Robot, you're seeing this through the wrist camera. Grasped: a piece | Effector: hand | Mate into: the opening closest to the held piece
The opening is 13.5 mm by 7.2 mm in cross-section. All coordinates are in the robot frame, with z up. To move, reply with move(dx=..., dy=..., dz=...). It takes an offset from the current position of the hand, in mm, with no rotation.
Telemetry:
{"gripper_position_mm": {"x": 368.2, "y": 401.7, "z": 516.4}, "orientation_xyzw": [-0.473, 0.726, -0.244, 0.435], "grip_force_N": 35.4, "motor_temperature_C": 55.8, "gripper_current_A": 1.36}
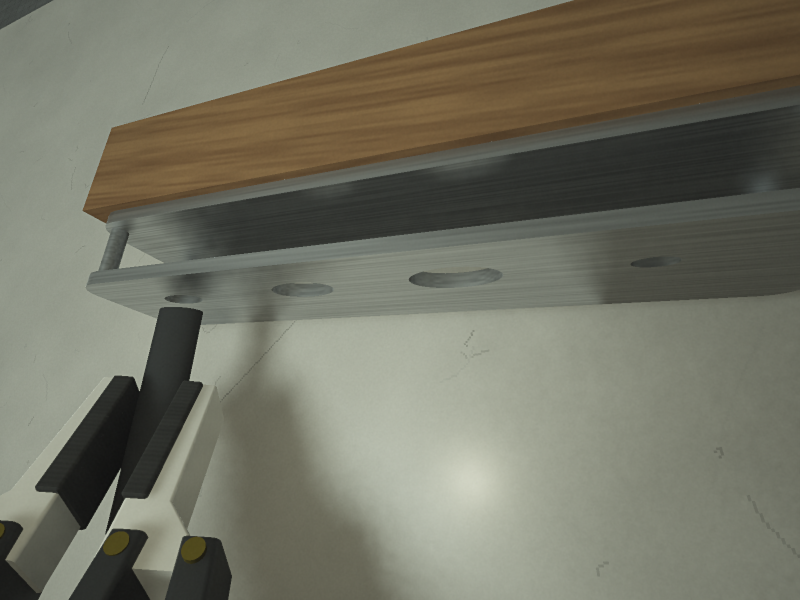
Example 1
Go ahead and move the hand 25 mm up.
move(dx=0.0, dy=0.0, dz=25.0)
